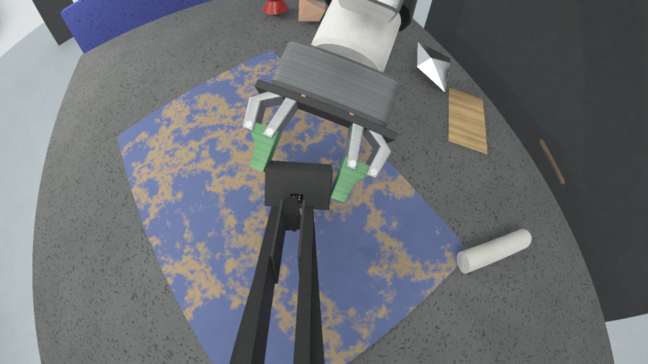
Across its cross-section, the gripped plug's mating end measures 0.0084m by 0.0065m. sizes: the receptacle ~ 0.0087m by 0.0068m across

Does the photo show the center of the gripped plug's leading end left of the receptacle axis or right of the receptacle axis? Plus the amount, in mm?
Left, 3.8 mm
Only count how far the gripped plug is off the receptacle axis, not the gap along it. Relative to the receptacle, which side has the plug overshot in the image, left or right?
Left
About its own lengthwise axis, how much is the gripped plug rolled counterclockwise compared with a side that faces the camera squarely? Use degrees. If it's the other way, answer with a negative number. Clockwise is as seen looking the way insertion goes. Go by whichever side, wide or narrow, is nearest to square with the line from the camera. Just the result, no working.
-6
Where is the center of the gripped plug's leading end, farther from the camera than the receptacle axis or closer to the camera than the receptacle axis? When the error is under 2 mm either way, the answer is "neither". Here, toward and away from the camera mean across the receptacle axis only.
neither
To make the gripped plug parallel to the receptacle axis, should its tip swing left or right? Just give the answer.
Right
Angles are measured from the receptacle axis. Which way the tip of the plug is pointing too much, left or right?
It points too much to the left.
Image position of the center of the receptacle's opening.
(296, 198)
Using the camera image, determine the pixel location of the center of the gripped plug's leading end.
(290, 201)
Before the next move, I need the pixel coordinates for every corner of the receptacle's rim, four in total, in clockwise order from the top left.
(290, 193), (303, 194), (302, 203), (289, 202)
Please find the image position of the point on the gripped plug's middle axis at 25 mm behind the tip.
(293, 221)
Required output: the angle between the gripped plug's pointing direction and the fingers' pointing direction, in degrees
14°
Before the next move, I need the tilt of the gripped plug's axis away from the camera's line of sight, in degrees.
27°
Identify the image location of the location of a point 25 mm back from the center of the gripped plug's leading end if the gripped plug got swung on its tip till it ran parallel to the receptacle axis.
(286, 219)
